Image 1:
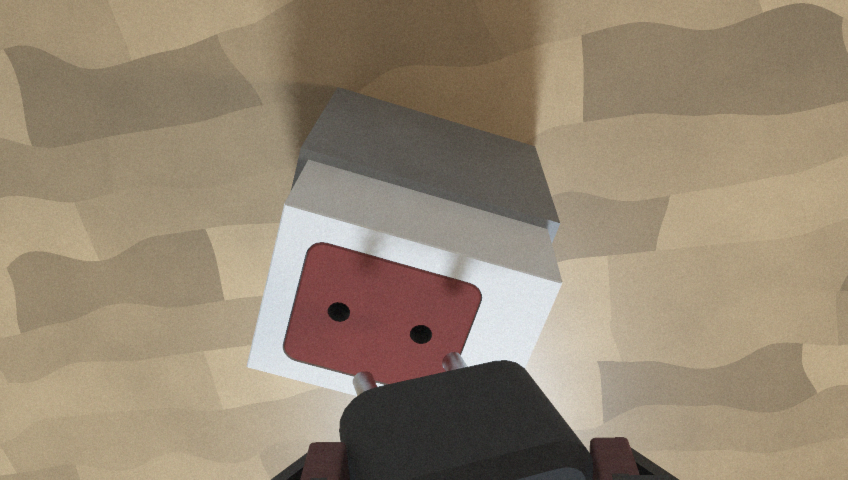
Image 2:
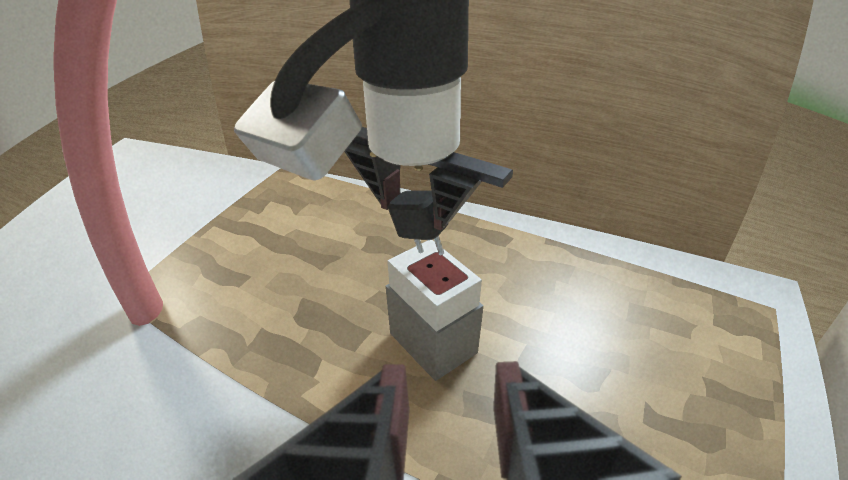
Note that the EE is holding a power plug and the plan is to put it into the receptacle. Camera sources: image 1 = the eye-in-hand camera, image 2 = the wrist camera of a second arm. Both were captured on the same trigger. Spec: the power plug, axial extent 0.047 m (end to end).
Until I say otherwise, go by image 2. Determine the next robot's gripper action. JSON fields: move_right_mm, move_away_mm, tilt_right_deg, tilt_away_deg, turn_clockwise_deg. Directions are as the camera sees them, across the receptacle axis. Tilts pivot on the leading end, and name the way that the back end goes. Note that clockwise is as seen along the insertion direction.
{"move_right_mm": 4.5, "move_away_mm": -5.6, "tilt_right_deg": 16, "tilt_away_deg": -10, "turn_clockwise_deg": 19}
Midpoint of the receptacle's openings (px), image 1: (380, 323)
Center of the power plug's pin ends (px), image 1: (407, 369)
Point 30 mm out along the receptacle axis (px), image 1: (365, 408)
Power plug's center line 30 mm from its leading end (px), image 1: (455, 464)
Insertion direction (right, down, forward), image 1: [0.04, -0.42, 0.90]
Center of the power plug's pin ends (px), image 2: (431, 253)
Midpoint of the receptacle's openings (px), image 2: (437, 272)
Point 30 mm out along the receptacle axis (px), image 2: (437, 241)
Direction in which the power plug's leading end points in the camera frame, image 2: [0.29, 0.84, 0.46]
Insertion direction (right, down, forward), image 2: [0.01, 0.78, 0.63]
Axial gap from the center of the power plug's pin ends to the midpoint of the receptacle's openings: 14.4 mm
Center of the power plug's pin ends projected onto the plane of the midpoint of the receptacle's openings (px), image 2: (431, 267)
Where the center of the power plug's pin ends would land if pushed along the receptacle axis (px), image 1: (411, 331)
